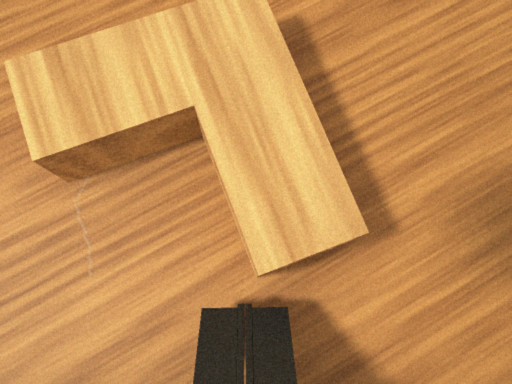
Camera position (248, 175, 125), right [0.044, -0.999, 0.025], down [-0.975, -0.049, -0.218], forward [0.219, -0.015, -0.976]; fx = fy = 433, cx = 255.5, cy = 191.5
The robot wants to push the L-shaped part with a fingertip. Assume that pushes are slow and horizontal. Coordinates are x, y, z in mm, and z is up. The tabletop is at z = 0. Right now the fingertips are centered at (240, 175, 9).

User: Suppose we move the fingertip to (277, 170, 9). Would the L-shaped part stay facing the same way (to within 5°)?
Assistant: No

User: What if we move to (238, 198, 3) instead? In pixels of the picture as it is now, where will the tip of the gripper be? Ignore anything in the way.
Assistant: (158, 320)

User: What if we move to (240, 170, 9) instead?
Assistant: (265, 318)
